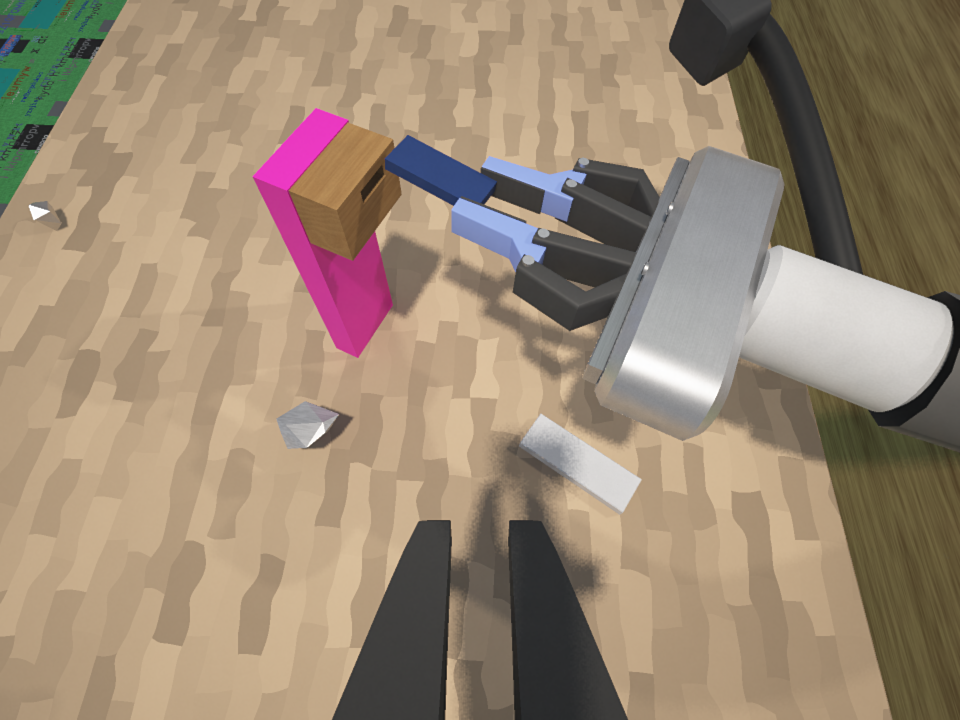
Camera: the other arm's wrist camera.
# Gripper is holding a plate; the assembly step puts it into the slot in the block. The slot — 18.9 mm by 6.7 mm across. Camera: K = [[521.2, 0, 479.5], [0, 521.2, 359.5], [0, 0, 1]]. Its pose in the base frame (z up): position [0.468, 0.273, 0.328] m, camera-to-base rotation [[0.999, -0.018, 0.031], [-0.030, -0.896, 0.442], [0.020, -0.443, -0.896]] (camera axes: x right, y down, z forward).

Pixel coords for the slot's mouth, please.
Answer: x=373, y=183
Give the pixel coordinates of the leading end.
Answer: x=396, y=151
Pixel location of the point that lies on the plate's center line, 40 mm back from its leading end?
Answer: x=475, y=193
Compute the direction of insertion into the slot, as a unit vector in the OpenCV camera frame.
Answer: [-0.90, -0.40, 0.18]
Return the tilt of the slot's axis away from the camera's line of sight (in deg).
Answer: 63°
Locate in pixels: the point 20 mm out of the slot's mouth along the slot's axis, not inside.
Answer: x=412, y=198
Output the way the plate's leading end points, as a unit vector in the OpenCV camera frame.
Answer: [-0.86, -0.49, 0.10]
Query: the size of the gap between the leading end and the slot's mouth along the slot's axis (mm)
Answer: 8 mm
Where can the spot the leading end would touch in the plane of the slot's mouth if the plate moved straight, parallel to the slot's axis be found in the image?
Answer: x=379, y=145
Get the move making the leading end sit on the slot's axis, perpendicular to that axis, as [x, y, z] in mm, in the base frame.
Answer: [-4.4, -8.5, -13.8]
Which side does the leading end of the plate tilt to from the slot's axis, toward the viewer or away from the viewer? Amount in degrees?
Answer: Toward, 3°
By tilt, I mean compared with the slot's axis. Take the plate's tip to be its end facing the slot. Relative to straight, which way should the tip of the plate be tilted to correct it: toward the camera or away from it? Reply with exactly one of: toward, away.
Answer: away
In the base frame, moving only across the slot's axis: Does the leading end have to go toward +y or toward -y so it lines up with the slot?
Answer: -y
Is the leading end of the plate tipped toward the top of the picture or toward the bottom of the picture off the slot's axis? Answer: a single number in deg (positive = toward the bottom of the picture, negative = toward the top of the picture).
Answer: -7
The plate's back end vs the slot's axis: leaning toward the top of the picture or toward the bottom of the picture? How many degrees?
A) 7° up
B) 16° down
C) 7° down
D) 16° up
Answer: C
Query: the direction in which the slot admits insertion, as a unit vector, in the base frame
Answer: [-0.89, 0.46, 0.00]
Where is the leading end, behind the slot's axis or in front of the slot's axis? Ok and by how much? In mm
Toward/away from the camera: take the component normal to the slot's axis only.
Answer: In front, 4 mm
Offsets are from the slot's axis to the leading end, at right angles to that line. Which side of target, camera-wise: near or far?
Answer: Near.
